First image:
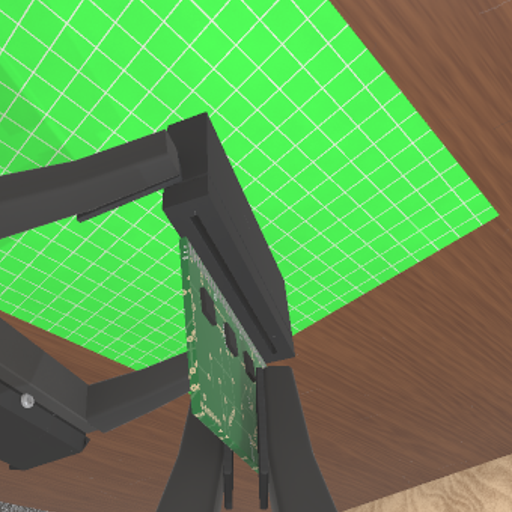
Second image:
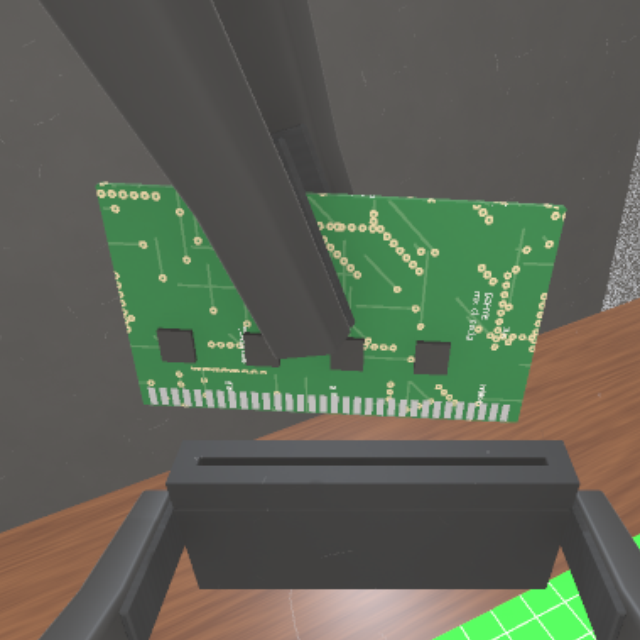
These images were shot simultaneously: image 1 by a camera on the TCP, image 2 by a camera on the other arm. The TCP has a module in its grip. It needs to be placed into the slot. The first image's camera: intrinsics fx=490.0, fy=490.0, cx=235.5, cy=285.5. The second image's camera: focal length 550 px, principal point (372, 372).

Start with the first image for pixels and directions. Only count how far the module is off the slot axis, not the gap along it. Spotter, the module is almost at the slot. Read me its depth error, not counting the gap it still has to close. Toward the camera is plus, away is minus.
+7.1 mm
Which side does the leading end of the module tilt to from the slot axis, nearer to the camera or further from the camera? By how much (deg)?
1° nearer
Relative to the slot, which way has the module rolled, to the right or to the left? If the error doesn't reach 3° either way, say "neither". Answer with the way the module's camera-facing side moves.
neither
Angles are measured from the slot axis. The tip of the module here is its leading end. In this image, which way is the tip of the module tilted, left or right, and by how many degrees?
Left, 4 degrees
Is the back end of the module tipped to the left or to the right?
right
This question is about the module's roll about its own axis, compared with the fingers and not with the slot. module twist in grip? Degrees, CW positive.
-18°
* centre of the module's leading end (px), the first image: (234, 319)
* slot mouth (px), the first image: (241, 297)
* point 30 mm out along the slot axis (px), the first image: (248, 394)
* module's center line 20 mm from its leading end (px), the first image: (245, 390)
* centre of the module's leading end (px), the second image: (331, 411)
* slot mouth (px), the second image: (372, 461)
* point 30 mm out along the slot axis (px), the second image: (372, 327)
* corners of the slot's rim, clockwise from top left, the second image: (205, 457), (540, 457), (542, 464), (202, 464)
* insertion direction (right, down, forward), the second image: [0.00, 0.81, 0.59]
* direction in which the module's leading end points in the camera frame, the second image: [-0.04, 0.84, 0.53]
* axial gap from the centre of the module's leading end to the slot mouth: 12.4 mm
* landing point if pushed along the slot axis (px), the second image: (334, 461)
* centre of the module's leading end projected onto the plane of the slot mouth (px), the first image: (232, 282)
